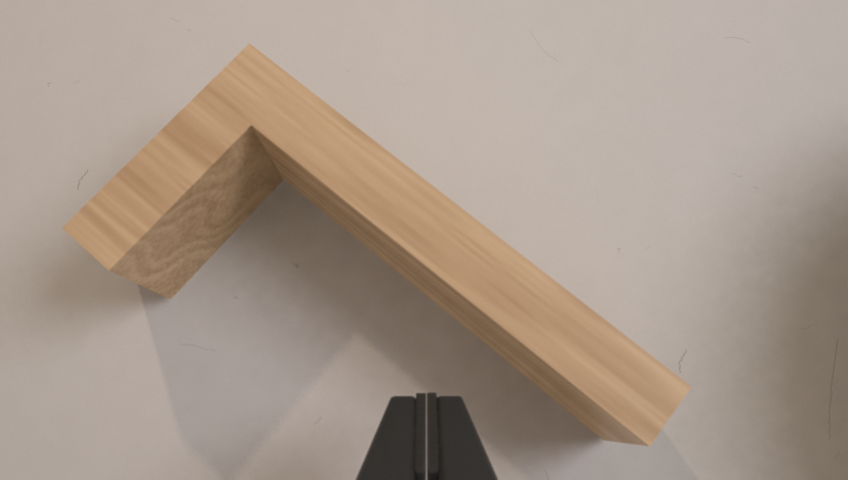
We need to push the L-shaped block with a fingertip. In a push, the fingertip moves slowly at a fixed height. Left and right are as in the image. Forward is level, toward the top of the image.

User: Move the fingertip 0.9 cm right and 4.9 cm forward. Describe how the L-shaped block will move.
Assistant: It slides, and turns counterclockwise by about 25° (seen from above).

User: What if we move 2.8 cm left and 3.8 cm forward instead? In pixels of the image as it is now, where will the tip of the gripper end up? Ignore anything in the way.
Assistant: (300, 238)
